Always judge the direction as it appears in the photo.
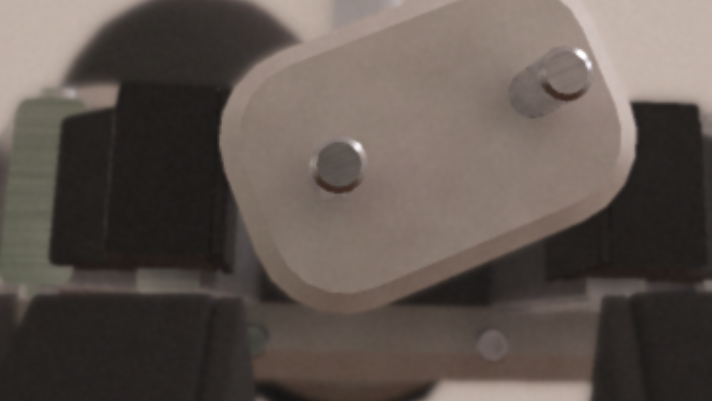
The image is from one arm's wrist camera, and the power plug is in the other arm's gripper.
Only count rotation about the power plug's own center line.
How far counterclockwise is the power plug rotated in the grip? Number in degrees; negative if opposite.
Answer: 24
